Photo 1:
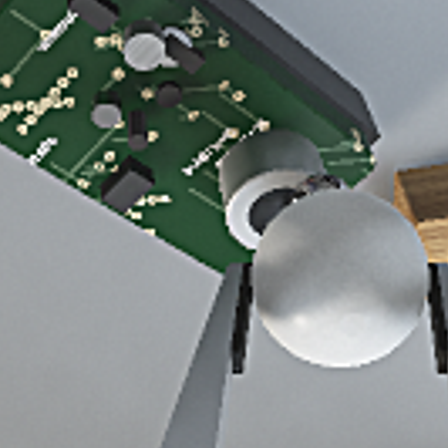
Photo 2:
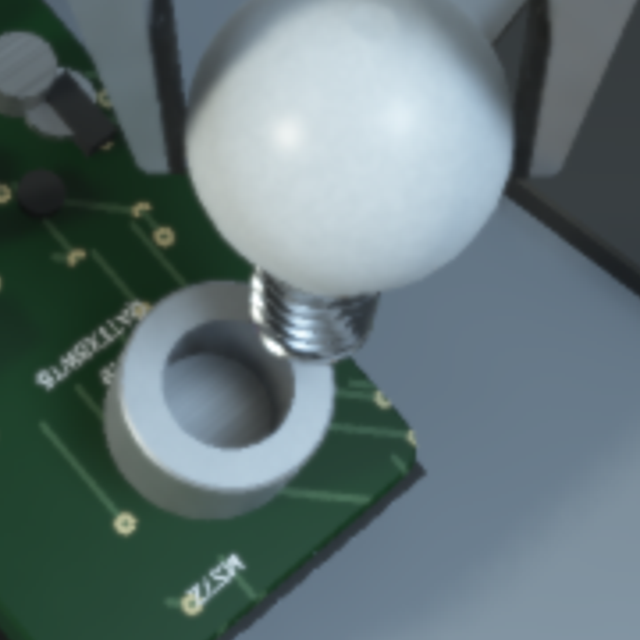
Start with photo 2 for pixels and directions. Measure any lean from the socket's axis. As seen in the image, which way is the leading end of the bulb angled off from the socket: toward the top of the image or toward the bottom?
bottom
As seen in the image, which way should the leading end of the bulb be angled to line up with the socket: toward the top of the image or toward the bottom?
top
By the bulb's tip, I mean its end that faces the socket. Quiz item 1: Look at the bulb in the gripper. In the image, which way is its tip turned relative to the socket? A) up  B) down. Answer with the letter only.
B
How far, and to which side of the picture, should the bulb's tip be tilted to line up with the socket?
4° to the left
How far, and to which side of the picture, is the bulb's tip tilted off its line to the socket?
4° to the right
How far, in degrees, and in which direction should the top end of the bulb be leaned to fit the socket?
4° to the right
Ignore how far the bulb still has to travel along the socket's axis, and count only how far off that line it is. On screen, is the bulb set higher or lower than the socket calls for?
higher
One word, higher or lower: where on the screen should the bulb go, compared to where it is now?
lower
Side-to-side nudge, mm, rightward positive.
-6.7 mm
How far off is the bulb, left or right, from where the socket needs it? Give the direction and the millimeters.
6.7 mm right
